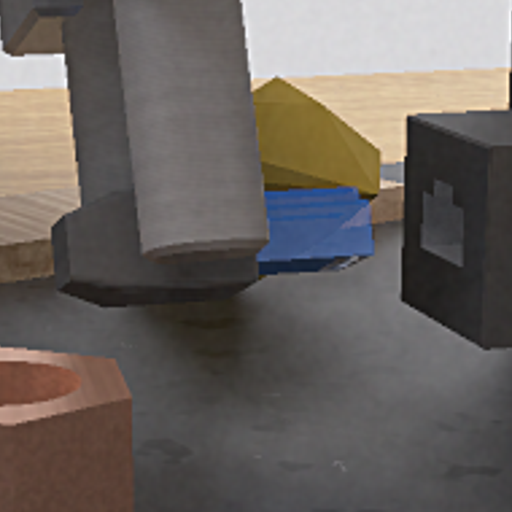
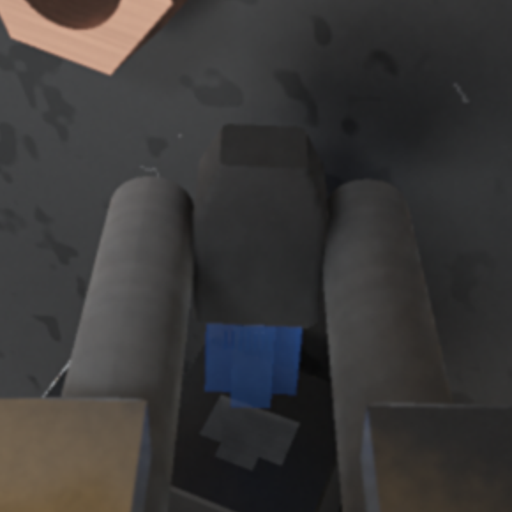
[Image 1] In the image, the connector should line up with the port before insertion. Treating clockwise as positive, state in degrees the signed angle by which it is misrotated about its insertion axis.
-22°

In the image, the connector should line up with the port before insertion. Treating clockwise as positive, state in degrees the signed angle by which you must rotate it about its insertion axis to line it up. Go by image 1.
+22°

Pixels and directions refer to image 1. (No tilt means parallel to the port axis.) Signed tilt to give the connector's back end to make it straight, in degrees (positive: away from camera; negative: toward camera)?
-2°

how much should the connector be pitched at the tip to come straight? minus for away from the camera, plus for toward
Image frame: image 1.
-2°
